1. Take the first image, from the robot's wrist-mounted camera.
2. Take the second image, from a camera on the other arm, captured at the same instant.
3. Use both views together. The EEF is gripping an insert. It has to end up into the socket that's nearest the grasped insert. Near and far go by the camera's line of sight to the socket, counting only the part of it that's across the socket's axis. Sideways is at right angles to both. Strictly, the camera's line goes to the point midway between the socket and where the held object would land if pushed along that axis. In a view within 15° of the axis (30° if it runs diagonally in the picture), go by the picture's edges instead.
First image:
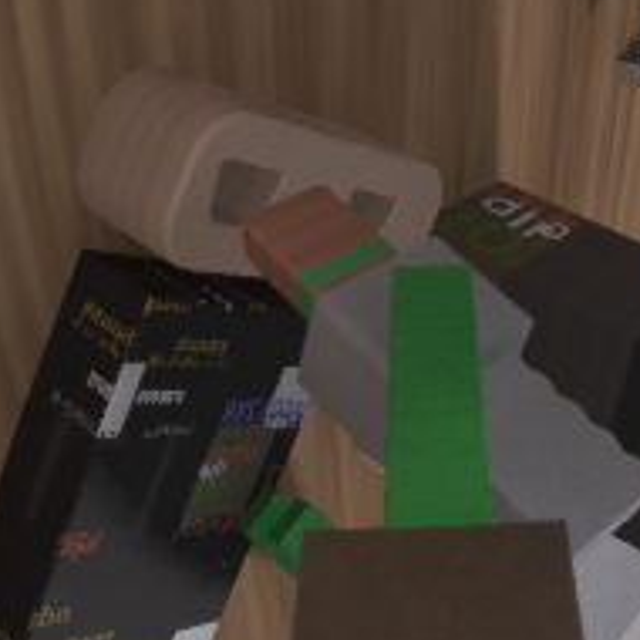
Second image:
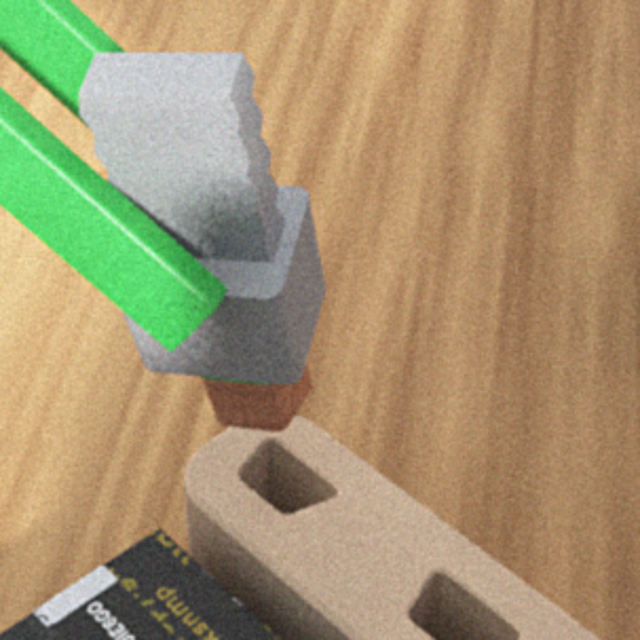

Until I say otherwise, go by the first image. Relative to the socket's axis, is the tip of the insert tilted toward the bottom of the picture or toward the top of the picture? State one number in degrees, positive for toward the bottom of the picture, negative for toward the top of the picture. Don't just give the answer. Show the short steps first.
Tip at (278, 222)
50 mm back along its center line: (560, 486)
If it were straight, that would be at (612, 399)
The difference has a component of 103.4 px toward the bottom of the picture
At about 8.91 px/mm, that's 103.4 / 8.91 = 11.6 mm
Its tail end leans asin(11.6 / 50) = 13° that way, so its tip points toward the top of the picture
Answer: -13

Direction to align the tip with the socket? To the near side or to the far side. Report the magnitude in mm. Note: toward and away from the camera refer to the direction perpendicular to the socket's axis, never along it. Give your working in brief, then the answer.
The first image: tip at (278, 222), socket at (245, 196)
The second image: tip at (258, 404), socket at (283, 478)
Let g be the gap along the axis, d the offset away from the first image's camera, and s the offset downward in the first image
s ≈ 0.9 mm
In the first image it looks 5.5 mm out along the axis: 0.8 g + 0.6 d = 5.5
In the second image it looks 10.2 mm out along the axis: 0.66 g - 0.63 d - 0.41 s = 10.2
Solving: g = 10.9 mm, d = -5.4 mm
Answer: far side, 5.4 mm

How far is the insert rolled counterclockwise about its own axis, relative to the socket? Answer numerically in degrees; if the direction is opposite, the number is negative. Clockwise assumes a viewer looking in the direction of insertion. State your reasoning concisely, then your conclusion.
Across its tip, its midline runs from (238, 241) to (316, 205)
Matched to the socket, that would run from (248, 218) to (306, 227)
So it's rolled about 33° counterclockwise
Answer: 33
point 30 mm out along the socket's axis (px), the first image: (414, 288)
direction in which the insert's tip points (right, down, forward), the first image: [-0.70, -0.54, 0.47]
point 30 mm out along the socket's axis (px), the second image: (287, 318)
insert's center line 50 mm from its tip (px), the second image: (177, 132)
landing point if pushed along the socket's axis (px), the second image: (258, 457)
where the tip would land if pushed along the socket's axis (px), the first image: (220, 190)

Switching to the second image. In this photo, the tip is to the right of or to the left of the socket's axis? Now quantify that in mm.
left, 3.7 mm
